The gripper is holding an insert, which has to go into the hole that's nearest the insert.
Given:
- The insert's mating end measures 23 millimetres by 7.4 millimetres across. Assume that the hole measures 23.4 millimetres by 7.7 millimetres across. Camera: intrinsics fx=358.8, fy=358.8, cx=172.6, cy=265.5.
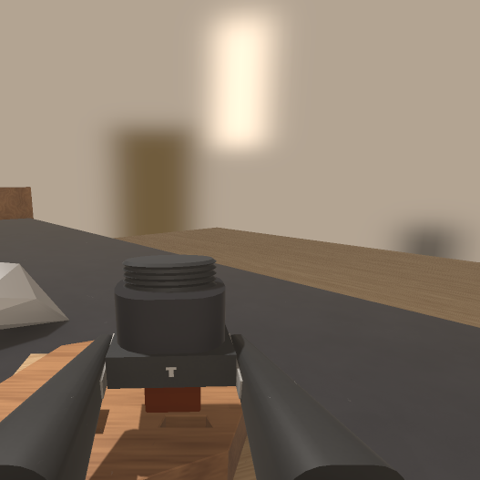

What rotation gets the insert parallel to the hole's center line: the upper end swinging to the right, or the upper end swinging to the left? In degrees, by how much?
1° right
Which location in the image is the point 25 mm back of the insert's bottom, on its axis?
x=171, y=352
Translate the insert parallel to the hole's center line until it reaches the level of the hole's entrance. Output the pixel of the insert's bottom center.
x=173, y=427
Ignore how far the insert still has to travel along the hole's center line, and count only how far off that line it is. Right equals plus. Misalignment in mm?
-5.7 mm
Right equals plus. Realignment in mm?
5.7 mm
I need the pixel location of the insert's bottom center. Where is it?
x=173, y=407
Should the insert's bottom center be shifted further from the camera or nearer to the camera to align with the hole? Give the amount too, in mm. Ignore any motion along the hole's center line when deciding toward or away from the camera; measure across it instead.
4.7 mm further
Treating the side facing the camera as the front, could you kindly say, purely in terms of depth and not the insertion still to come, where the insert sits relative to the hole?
In front of it
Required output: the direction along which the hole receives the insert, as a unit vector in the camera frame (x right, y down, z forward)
[0.00, 0.97, 0.23]
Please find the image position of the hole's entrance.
x=186, y=421
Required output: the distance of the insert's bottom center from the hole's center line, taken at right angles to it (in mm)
7.3
